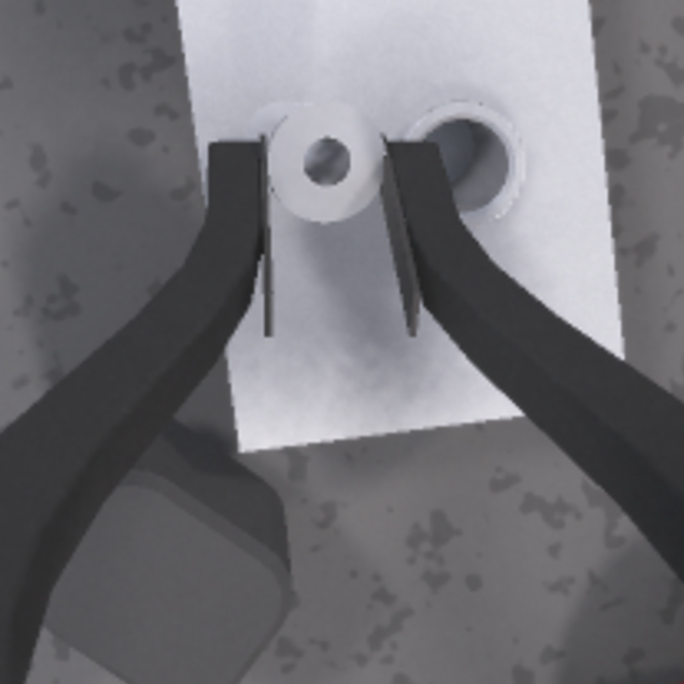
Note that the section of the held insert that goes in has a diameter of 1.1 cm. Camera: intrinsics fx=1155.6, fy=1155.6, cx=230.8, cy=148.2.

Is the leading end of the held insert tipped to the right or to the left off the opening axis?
left

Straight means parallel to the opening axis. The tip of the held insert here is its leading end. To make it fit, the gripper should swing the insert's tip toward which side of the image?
Right

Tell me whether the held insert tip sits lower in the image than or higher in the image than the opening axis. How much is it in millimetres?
higher, 4.5 mm

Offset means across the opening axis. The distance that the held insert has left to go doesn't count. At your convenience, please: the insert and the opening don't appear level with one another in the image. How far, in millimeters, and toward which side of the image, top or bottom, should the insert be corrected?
Toward the bottom, 4.5 mm
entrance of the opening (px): [462, 166]
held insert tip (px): [283, 139]
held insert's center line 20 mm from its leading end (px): [318, 157]
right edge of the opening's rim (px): [510, 166]
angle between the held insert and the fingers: 26°
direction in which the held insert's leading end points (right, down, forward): [-0.17, -0.12, 0.98]

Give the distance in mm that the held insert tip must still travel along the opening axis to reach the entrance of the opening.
Unclear when looking along the axis: probably 1 to 19 mm. A side view would settle it.
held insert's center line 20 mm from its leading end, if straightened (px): [290, 157]
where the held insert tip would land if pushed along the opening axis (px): [282, 135]
